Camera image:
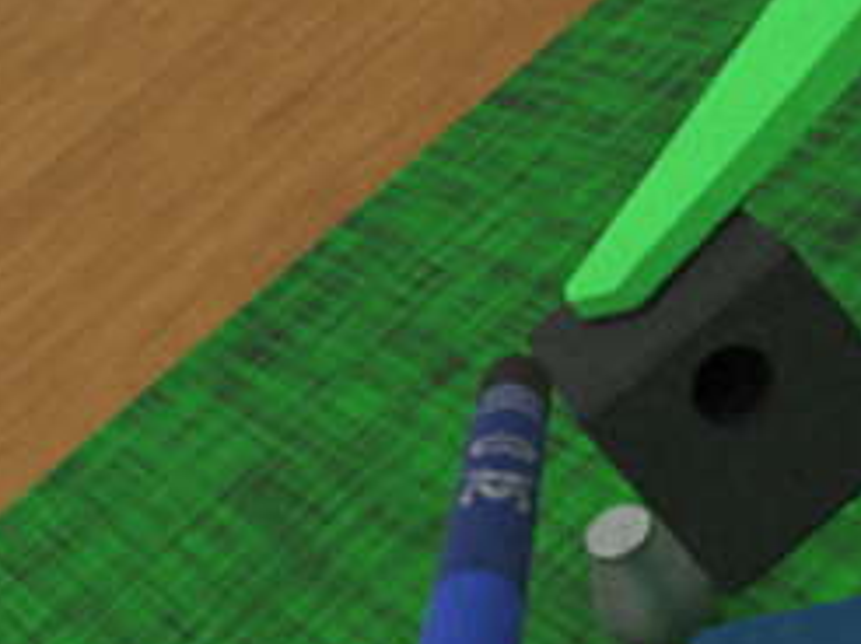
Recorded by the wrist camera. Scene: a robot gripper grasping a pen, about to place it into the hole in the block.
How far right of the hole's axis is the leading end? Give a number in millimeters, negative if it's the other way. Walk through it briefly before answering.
Leading end at [516, 386], hole at [735, 388]
Gap along the axis ≈ 9.7 mm
Pushed straight in, it lands at [504, 365]
Its miss has a component of 231.5 px left
Scale that way ≈ 8.29 px/mm
Offset = 231.5 / 8.29 = 27.9 mm
So: -27.9
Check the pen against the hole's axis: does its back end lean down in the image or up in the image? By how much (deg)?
0 degrees
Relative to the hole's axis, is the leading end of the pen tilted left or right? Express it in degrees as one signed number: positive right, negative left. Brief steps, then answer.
Leading end at [516, 386]
50 mm back along its center line: [492, 526]
If it were straight, that would be at [597, 521]
The difference has a component of 103.5 px left
At about 10.61 px/mm, that's 103.5 / 10.61 = 9.8 mm
Its back end leans asin(9.8 / 50) = 11° that way, so its leading end points right
So: 11
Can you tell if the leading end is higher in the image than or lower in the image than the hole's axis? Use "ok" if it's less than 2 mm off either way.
higher
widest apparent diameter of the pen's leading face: 54 px
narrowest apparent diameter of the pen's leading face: 52 px
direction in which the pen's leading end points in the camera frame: [0.06, -0.20, 0.98]
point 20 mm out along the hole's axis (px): [778, 433]
